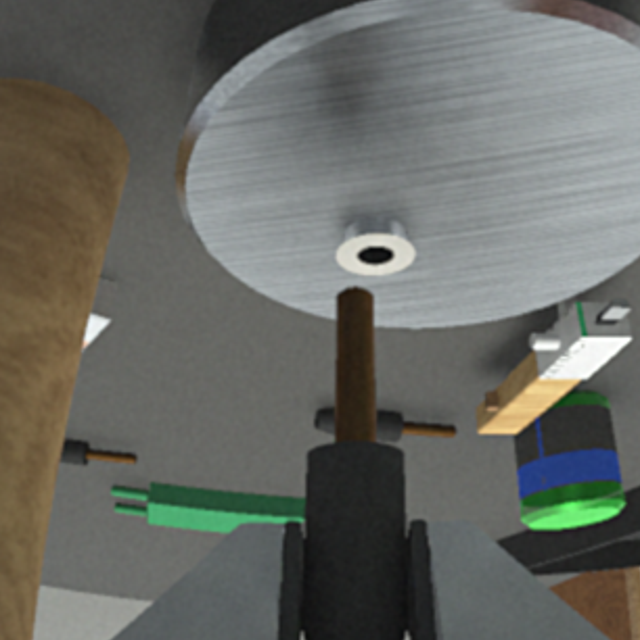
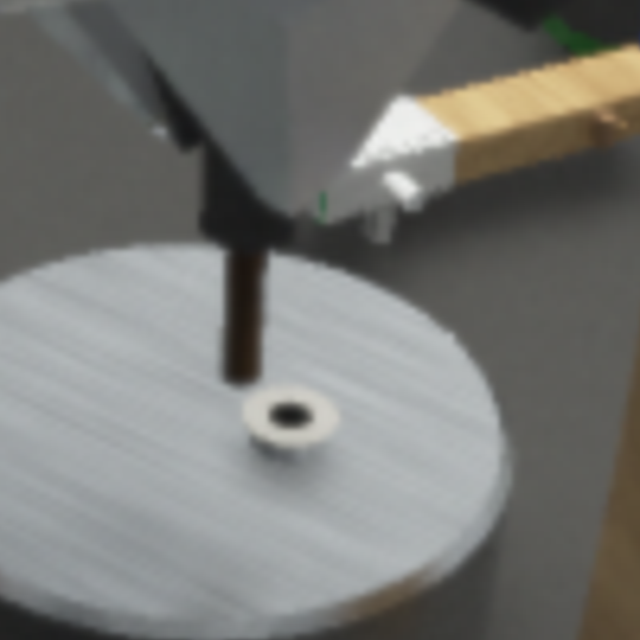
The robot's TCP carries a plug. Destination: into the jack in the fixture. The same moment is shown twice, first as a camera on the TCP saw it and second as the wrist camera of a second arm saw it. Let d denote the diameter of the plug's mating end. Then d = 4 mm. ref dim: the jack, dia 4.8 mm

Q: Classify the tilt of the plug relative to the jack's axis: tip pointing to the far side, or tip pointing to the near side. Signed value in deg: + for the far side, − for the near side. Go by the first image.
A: 1.0
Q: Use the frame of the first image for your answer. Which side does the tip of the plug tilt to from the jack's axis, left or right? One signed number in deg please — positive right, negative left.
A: 0.2
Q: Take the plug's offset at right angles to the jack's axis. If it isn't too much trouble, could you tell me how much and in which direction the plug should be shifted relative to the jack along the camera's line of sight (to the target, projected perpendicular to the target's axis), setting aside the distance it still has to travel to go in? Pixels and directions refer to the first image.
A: 10.2 mm away from the camera
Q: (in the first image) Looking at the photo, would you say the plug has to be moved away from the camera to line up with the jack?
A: Yes
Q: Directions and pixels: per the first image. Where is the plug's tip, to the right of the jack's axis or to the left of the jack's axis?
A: Left
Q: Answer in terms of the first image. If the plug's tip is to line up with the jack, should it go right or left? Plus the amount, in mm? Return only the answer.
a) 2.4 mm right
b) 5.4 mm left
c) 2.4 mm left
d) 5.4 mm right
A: a
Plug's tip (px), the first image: (354, 292)
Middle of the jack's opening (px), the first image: (375, 255)
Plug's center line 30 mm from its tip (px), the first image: (355, 579)
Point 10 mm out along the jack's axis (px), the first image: (377, 326)
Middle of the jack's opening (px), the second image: (290, 415)
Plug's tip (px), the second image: (240, 380)
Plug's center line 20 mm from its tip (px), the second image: (249, 209)
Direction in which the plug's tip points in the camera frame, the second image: [-0.04, 0.71, 0.70]
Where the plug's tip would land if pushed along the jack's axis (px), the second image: (235, 467)
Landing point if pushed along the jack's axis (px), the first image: (353, 208)
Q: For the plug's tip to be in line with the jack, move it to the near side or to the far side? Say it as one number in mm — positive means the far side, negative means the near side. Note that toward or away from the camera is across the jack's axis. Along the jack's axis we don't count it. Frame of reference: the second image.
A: 9.1
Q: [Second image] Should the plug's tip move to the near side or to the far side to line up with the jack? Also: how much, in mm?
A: Far side, 9.1 mm
